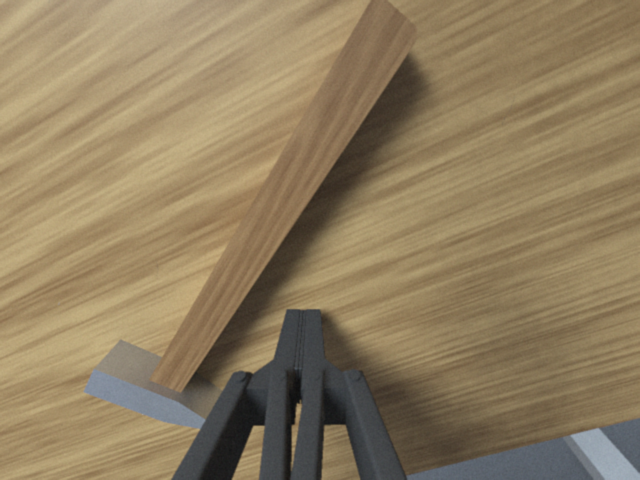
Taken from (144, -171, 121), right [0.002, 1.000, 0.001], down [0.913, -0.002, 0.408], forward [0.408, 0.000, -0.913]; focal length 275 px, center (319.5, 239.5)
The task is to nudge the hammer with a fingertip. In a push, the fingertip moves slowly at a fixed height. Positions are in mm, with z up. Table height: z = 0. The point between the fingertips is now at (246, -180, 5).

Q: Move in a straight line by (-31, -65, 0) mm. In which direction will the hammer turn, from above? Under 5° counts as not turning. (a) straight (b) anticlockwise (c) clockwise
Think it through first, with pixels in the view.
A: The push goes from (304, 325) to (170, 275).
In the view, it goes mostly left.
The center of mass is at (169, 370). Projected to the push's height, it's at (173, 363).
The push's line passes above the center of mass.
Pushing left, above the center of mass, turns it counterclockwise.
Answer: b
